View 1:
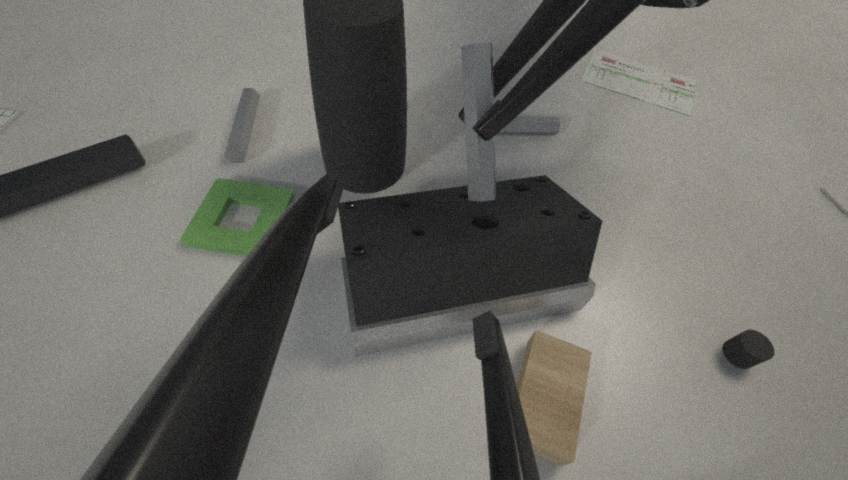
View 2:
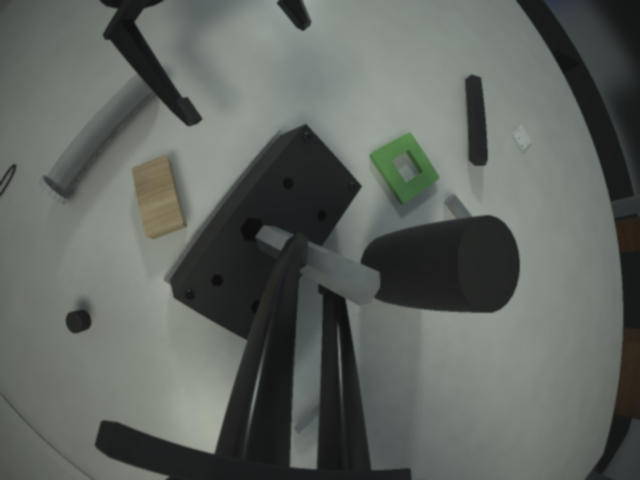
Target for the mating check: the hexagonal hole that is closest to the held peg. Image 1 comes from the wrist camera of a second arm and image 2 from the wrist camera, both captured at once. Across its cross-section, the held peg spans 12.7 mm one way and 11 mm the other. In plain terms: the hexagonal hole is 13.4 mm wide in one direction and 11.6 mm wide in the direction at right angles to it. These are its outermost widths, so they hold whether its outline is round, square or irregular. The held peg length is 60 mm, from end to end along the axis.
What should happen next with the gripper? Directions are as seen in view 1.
Tilt the held peg's back end 5° right and 14° to the near side, pivoting on its tip. Move the held peg 2 mm right and 4 mm to the near side. Then guide it straight in.
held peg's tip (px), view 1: (482, 198)
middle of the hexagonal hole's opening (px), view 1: (485, 222)
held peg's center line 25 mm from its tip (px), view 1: (480, 138)
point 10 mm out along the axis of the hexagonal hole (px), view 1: (486, 201)
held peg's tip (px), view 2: (266, 237)
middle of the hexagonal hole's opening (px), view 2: (253, 230)
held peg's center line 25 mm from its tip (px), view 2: (300, 254)
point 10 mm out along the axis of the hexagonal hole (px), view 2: (260, 232)
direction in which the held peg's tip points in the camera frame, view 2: [-0.67, -0.28, 0.69]
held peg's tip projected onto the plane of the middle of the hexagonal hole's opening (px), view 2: (259, 235)
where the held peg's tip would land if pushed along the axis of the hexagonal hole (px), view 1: (481, 217)
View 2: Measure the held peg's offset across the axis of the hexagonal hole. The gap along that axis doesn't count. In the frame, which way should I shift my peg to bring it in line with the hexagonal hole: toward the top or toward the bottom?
top
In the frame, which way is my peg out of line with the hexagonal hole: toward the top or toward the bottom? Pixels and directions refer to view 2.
bottom
